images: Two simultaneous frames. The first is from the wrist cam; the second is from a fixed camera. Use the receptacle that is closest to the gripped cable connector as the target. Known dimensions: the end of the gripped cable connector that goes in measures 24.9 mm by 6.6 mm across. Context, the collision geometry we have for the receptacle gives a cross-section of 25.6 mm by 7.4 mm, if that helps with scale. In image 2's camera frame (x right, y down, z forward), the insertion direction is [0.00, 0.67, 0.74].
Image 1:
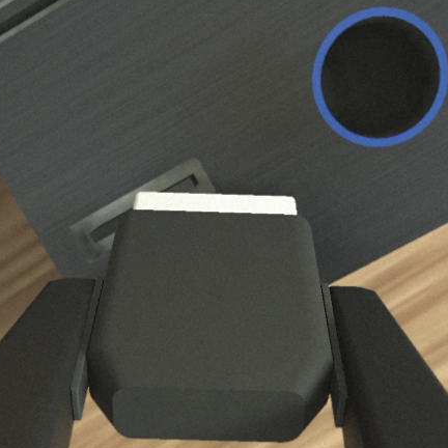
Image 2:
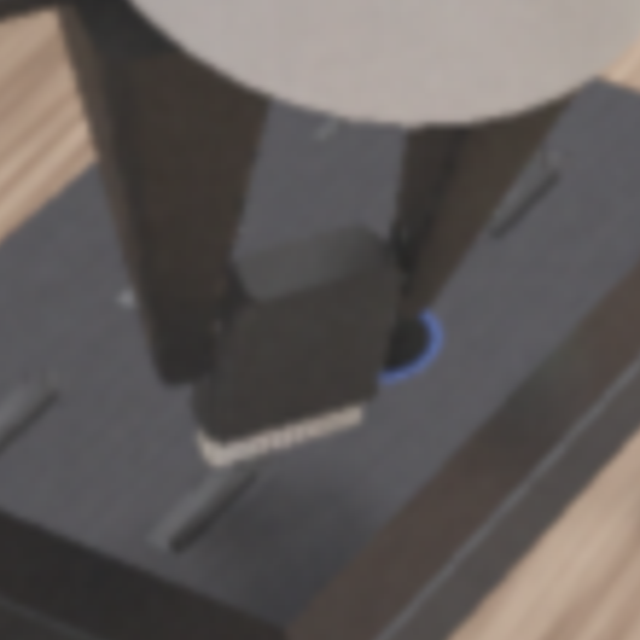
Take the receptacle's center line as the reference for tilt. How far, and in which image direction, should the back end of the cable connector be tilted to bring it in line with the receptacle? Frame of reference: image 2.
9° to the left

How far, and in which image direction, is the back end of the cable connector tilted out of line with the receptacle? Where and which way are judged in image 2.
9° to the right

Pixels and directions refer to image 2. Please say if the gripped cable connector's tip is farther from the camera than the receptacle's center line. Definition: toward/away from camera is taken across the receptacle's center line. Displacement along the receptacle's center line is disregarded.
yes

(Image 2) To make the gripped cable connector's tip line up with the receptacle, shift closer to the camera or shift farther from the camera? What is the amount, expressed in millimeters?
closer, 5.5 mm

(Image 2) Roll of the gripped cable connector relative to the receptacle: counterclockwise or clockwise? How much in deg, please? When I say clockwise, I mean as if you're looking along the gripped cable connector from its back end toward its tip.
clockwise, 32 degrees

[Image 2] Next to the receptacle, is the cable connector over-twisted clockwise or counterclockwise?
clockwise

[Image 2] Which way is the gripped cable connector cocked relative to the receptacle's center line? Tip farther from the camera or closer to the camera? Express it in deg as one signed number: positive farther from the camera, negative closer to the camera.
20

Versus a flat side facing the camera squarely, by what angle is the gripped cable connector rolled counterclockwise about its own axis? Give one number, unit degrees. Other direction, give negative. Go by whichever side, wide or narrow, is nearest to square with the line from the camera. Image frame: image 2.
33

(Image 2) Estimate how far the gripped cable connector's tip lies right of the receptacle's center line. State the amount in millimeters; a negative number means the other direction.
11.7
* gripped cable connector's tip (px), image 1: (214, 212)
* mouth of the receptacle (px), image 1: (141, 211)
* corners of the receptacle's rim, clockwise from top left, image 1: (66, 228), (196, 155), (217, 194), (88, 265)
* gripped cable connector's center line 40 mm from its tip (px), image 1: (209, 380)
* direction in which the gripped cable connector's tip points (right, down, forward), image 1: [0.00, -0.56, 0.83]
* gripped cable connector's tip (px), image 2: (278, 427)
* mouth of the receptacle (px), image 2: (211, 499)
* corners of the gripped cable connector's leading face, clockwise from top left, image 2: (195, 432), (343, 388), (360, 423), (212, 468)
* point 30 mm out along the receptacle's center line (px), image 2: (188, 348)
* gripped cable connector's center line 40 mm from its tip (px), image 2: (305, 284)
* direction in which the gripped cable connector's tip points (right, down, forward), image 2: [-0.22, 0.41, 0.89]
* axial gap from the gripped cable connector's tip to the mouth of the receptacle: 8.1 mm
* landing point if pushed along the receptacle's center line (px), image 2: (283, 467)
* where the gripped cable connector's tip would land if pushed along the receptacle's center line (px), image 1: (217, 205)

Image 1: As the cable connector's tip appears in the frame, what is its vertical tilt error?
Tip tilted up

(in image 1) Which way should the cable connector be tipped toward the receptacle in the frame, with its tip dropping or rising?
dropping
